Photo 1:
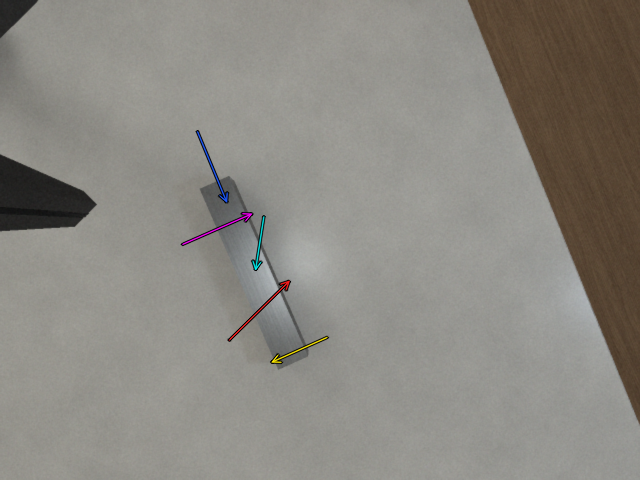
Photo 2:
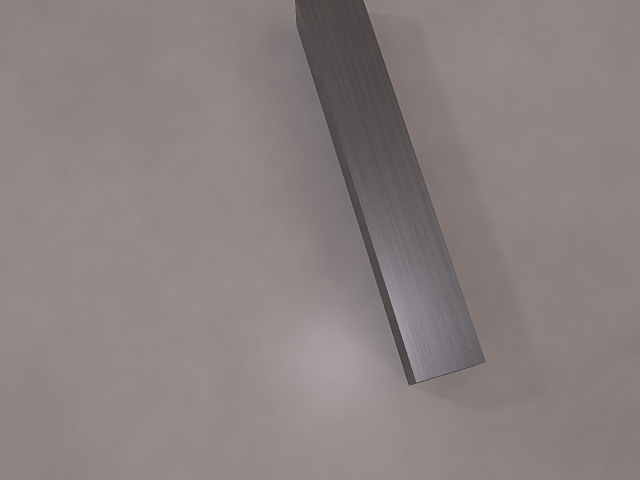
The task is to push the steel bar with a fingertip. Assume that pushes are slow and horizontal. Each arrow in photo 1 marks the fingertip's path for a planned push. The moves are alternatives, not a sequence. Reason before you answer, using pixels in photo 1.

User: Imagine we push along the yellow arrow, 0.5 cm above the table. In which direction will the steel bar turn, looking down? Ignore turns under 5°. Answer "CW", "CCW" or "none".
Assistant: Center of mass: (255, 271)
Path: (327, 337) to (272, 361)
Looking along the push, its line passes 7.5 cm left of the center of mass.
Pushing on the left turns it clockwise.
Answer: CW

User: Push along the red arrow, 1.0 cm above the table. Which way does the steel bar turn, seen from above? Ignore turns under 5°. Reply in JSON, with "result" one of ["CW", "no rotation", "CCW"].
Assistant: Center of mass: (255, 271)
Path: (229, 340) to (289, 281)
Looking along the push, its line passes 2.5 cm right of the center of mass.
Pushing on the right turns it counterclockwise.
Answer: {"result": "CCW"}

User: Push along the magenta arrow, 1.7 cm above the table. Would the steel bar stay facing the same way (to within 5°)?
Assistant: Center of mass: (255, 271)
Path: (182, 244) to (251, 214)
Looking along the push, its line passes 4.5 cm left of the center of mass.
Pushing on the left turns it clockwise.
Answer: No
